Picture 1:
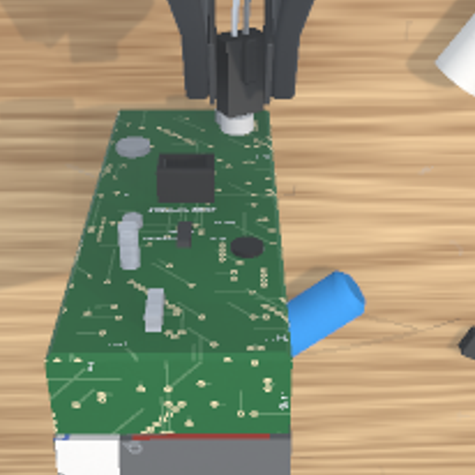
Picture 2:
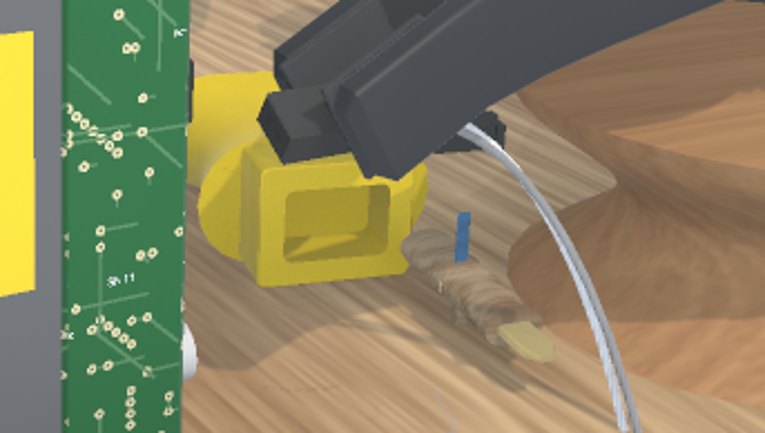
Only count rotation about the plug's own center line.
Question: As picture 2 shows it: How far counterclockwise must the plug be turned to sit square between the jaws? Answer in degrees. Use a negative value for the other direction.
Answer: 30

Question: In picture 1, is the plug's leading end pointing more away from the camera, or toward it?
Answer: away
